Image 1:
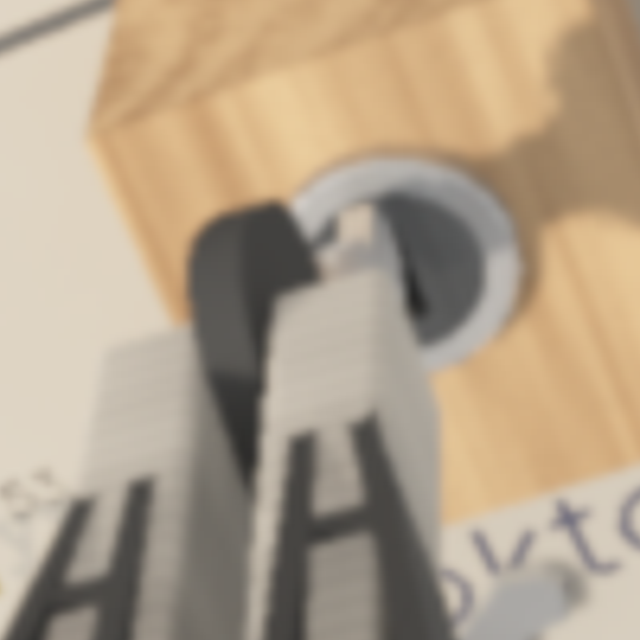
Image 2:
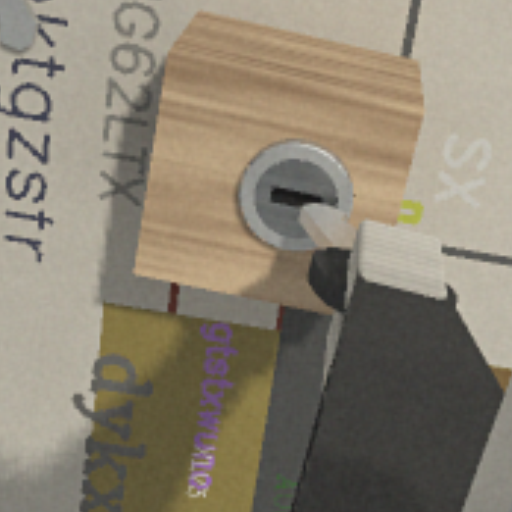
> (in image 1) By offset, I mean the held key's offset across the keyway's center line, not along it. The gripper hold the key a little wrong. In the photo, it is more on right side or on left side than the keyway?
Left side
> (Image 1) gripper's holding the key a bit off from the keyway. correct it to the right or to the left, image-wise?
to the right
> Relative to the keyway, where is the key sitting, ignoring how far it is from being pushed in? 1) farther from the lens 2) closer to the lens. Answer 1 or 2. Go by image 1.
2
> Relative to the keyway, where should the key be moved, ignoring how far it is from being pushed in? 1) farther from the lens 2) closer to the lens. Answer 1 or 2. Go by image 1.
1
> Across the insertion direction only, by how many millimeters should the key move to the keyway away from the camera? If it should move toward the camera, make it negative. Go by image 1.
+4.2 mm
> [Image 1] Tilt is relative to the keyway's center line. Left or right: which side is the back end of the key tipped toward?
Left
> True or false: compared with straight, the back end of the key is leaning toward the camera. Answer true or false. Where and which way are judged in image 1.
true
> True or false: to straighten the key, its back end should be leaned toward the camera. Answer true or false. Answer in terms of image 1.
false
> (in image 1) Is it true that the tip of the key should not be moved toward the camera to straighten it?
No
